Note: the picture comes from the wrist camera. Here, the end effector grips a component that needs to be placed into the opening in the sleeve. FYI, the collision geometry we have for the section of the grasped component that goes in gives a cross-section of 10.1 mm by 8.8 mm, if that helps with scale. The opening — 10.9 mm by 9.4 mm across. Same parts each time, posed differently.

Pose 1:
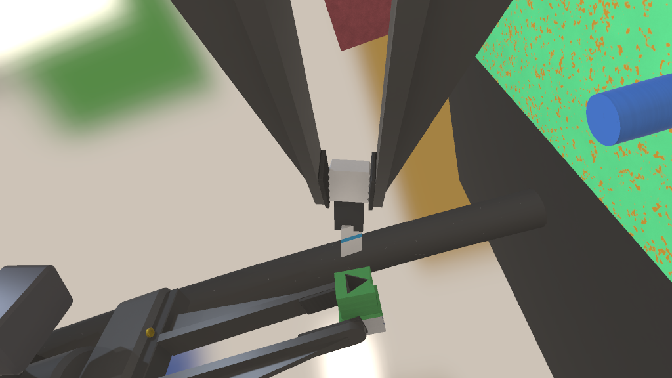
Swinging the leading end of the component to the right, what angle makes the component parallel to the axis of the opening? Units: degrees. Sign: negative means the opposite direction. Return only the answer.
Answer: +11

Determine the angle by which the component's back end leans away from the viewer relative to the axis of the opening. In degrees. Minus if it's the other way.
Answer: 0

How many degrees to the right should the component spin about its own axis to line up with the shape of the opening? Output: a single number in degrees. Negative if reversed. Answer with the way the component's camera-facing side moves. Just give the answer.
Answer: +9

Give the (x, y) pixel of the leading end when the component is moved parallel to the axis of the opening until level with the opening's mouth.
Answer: (352, 266)

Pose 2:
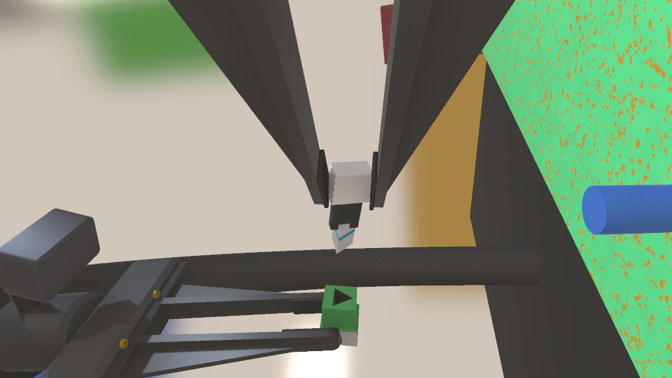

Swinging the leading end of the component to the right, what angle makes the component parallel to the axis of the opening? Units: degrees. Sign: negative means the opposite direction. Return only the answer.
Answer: +6

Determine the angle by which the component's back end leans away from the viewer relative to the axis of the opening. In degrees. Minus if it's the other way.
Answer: -6

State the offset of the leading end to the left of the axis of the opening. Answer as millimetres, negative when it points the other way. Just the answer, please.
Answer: 0.0

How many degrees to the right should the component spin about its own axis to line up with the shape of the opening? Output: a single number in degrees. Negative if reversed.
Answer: -19

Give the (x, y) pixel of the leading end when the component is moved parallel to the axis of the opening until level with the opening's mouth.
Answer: (340, 297)

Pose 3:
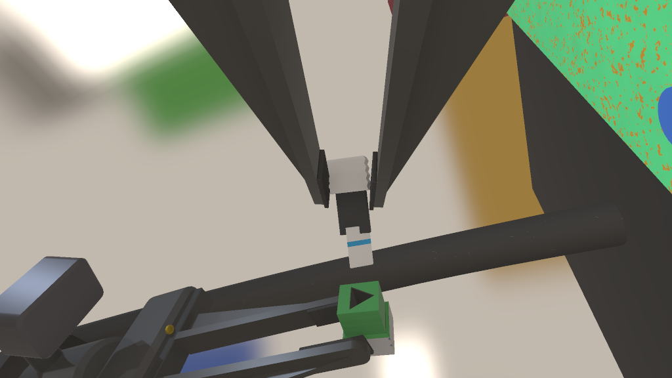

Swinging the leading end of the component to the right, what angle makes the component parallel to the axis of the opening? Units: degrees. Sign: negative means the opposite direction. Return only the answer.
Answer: +12

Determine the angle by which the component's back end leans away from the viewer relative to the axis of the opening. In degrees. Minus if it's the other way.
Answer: +31

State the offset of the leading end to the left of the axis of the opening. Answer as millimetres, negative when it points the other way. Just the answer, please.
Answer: -4.5

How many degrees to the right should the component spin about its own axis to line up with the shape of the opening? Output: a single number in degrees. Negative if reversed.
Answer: +1

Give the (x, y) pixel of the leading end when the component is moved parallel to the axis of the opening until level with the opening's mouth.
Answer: (365, 284)

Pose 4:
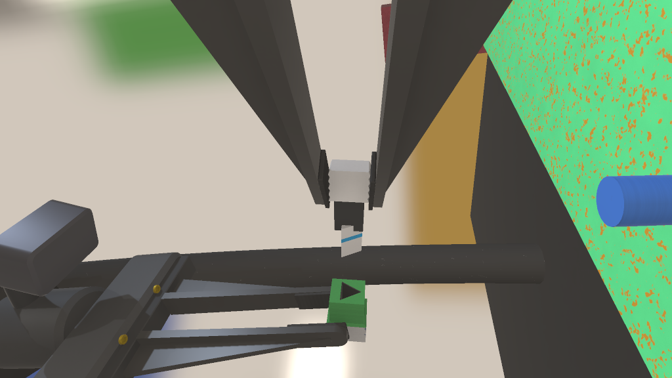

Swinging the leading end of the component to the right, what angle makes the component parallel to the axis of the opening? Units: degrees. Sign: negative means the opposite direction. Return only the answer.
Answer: 0

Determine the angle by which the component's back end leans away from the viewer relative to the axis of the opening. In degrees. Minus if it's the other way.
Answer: 0

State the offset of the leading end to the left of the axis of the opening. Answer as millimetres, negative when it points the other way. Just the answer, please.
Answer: 0.0

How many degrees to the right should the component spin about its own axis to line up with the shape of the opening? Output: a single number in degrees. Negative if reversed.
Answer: 0

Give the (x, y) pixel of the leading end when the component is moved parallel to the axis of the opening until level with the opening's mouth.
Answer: (347, 291)

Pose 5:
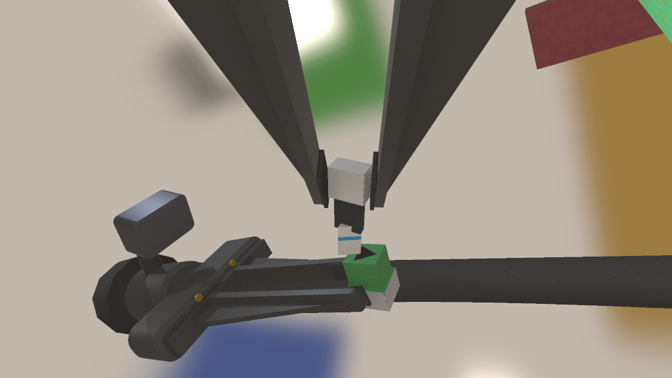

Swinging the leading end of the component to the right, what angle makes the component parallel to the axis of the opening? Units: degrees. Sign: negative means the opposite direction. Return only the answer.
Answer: +14

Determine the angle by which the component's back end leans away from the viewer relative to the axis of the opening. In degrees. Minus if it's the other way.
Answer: -10

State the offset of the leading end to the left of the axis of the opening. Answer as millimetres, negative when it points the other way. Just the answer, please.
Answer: +6.5

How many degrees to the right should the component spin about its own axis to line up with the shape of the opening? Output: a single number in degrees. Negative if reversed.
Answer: +1

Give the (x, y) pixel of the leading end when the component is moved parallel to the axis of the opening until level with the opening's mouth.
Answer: (353, 265)
